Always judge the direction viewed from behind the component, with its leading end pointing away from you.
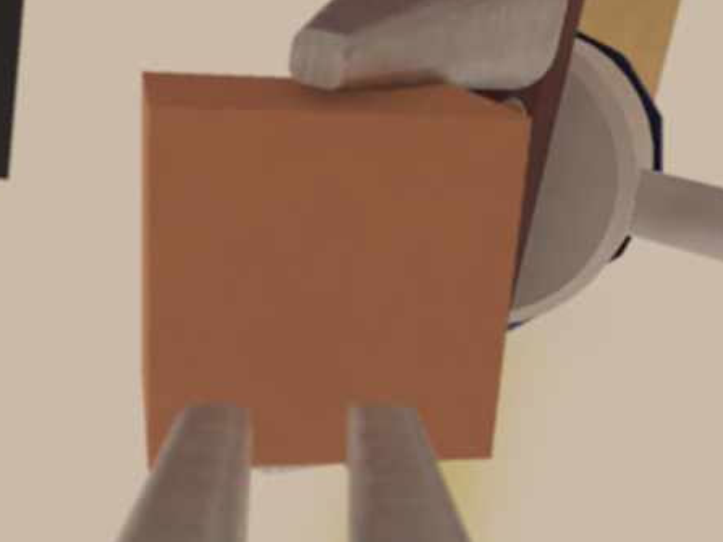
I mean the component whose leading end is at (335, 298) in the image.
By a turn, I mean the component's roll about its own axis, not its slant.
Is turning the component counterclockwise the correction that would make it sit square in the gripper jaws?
yes
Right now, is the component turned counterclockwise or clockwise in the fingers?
clockwise
